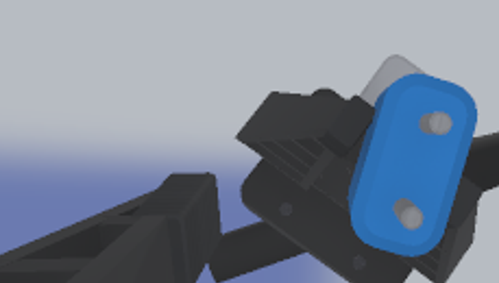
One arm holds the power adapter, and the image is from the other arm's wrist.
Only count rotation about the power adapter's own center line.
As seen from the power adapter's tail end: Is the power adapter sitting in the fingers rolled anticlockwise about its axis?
no

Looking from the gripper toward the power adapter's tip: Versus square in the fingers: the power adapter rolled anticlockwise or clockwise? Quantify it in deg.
clockwise, 20°

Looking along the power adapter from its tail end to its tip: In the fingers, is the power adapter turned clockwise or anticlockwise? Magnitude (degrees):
clockwise, 20°

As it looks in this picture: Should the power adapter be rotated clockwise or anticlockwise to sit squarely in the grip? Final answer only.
clockwise
